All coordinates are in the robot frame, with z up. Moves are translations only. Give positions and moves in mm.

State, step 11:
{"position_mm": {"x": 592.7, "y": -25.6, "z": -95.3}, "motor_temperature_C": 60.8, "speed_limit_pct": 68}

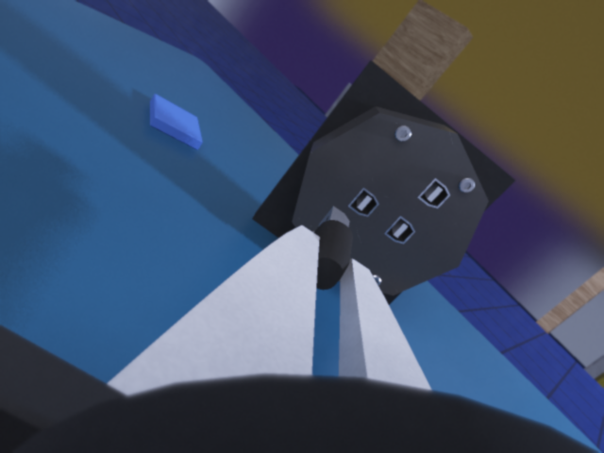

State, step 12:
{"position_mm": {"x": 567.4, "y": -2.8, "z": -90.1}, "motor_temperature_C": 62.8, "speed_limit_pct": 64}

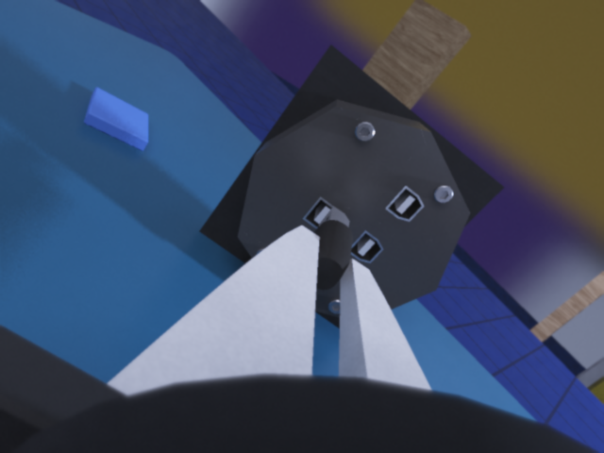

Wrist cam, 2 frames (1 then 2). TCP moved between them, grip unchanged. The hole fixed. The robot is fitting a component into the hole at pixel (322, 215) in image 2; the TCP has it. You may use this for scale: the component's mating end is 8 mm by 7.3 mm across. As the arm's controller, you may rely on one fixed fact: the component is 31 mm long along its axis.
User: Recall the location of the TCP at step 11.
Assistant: {"x": 592.7, "y": -25.6, "z": -95.3}

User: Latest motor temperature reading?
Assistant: 62.8 C
